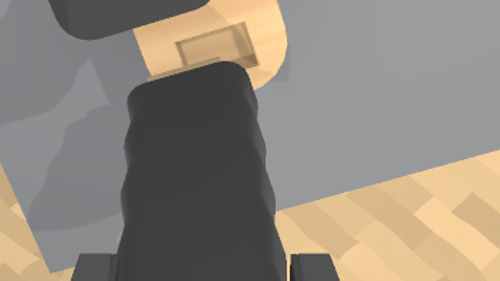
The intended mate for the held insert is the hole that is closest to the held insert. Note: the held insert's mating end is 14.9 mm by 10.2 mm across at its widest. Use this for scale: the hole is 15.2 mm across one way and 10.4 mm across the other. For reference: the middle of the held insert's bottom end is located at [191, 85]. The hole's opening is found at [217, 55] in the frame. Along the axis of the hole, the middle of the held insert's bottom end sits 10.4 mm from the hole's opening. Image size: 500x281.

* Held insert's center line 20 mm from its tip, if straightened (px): [190, 141]
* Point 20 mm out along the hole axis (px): [219, 103]
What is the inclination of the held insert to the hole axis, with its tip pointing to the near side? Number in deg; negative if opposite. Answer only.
6
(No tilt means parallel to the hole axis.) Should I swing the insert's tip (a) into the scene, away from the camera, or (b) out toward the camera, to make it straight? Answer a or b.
a
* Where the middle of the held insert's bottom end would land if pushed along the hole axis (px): [192, 61]
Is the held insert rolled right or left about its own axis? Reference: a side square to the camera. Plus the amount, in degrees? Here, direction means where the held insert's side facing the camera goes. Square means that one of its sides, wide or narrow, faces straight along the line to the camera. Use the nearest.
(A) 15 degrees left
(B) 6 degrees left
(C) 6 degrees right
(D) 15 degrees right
A
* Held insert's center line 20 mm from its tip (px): [195, 152]
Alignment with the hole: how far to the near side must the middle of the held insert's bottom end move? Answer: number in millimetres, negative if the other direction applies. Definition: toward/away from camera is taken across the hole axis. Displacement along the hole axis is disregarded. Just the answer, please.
1.5
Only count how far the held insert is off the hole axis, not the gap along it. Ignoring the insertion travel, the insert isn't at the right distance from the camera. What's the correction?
Bring it closer to the camera.
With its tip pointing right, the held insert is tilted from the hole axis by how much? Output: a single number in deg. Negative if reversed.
-2
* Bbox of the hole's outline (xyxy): [175, 23, 258, 86]
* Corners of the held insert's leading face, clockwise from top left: [150, 76], [218, 56], [232, 95], [165, 114]
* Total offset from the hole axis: 5.5 mm
